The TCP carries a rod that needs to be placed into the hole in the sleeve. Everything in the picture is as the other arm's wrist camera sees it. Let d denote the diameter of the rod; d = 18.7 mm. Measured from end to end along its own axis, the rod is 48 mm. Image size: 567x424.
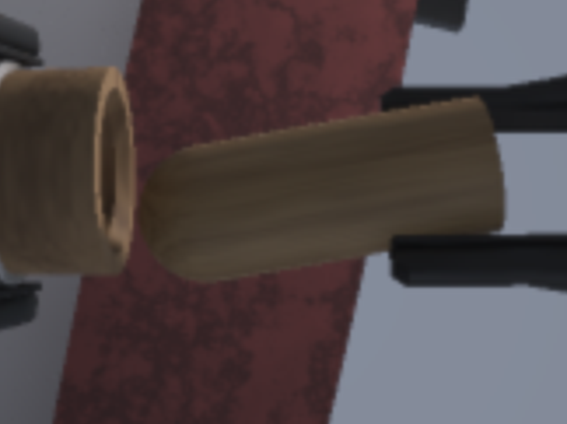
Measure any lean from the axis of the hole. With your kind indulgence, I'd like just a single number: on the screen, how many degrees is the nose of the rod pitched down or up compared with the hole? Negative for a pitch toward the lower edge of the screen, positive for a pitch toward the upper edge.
-9°
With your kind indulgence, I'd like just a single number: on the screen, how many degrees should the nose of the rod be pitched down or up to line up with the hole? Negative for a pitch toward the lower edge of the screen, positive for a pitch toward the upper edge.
+9°
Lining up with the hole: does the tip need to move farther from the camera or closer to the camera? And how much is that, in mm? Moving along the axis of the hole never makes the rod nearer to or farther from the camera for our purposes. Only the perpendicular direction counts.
Unclear from this view: somewhere between 9.0 mm closer and 2.0 mm farther. I'd look again from closer, or from another side.
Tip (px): (141, 224)
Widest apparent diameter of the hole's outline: 138 px
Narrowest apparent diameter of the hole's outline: 26 px
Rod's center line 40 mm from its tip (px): (429, 174)
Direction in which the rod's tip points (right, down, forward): [-0.98, 0.17, 0.11]
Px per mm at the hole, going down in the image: 7.3
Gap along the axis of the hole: 3.1 mm
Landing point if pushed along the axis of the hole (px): (119, 225)
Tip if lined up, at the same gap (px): (139, 170)
